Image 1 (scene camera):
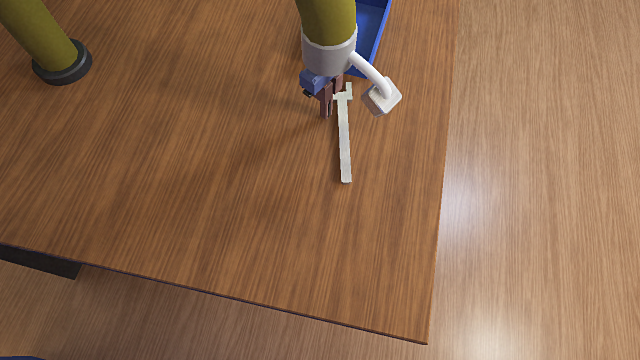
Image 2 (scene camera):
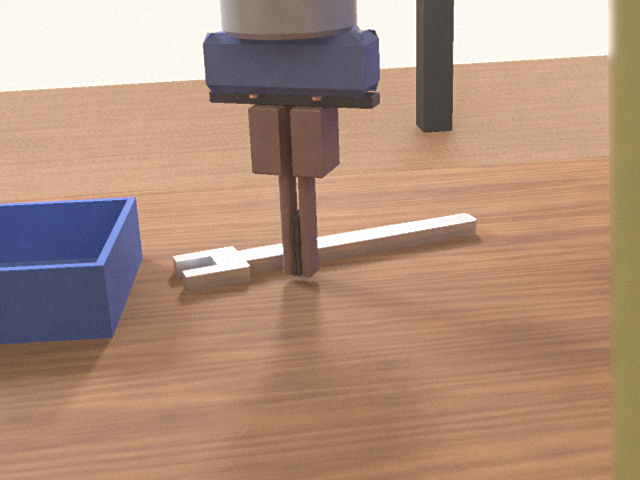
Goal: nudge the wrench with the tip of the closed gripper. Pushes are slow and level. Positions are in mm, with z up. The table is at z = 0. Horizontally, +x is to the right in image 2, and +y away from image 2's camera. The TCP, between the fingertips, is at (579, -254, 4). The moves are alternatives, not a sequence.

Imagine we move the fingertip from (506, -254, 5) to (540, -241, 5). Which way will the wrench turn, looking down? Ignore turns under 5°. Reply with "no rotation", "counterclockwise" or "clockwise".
no rotation

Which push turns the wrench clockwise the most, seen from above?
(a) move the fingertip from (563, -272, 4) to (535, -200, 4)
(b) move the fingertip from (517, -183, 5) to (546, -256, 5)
(a)

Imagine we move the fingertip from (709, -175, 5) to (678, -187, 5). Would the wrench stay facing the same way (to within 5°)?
Yes.

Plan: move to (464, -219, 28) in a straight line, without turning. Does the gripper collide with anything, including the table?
Yes
